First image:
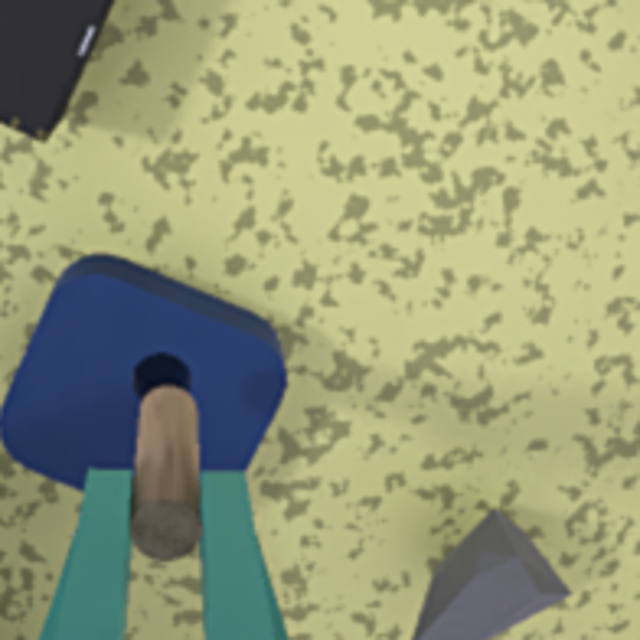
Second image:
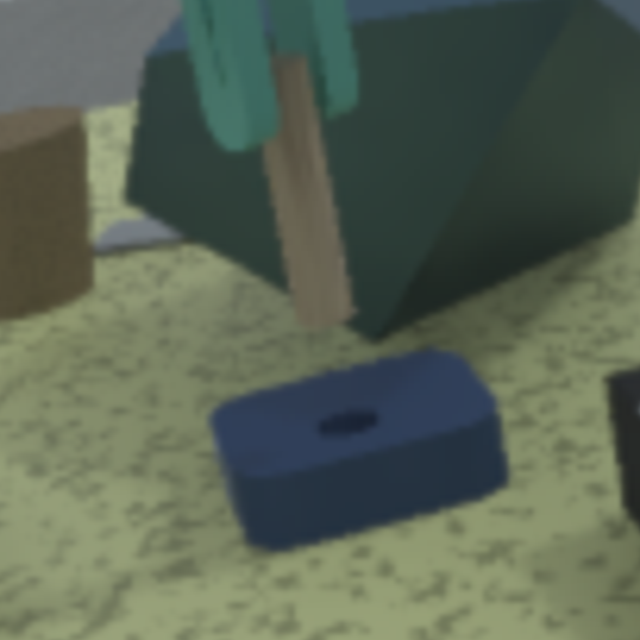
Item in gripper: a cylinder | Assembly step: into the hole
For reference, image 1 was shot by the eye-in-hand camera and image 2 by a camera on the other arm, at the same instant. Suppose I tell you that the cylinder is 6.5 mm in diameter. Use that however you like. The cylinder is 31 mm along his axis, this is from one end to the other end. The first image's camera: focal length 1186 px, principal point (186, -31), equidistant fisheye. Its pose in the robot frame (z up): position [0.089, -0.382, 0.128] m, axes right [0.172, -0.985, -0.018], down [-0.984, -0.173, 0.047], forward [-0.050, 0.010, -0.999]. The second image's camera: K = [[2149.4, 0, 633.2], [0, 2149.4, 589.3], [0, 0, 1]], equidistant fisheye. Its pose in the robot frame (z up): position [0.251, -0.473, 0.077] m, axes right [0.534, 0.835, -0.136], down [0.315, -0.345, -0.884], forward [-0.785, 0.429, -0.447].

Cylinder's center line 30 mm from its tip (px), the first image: (166, 528)
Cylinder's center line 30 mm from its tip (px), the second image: (277, 66)

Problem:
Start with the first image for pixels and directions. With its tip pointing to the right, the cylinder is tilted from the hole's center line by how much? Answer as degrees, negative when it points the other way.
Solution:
-1

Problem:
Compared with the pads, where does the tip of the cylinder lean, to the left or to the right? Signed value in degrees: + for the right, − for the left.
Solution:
0

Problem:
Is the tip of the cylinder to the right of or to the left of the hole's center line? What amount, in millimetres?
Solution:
Right, 1.1 mm

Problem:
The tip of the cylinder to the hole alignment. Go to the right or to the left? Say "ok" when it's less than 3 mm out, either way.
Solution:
ok
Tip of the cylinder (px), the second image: (325, 316)

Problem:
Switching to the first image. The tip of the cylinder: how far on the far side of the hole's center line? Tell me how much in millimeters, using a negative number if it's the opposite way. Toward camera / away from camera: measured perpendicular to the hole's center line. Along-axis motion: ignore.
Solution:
-2.0
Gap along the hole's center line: 14.2 mm
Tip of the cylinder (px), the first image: (168, 412)
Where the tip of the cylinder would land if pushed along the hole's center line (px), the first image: (172, 367)
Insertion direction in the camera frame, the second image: [0.14, 0.88, 0.45]
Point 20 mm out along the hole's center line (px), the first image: (155, 448)
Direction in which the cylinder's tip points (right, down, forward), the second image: [0.12, 0.86, 0.50]
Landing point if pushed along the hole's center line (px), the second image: (348, 430)
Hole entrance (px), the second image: (348, 423)
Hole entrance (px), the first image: (161, 380)

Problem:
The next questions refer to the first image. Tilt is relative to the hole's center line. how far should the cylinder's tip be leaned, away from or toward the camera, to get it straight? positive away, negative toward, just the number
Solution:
-3°

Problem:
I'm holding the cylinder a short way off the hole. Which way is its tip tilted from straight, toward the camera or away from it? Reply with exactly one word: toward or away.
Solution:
away
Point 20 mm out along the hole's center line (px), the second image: (315, 263)
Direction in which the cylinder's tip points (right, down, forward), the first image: [-0.01, 0.00, 1.00]

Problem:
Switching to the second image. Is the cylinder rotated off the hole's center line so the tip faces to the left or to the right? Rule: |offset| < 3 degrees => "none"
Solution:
none
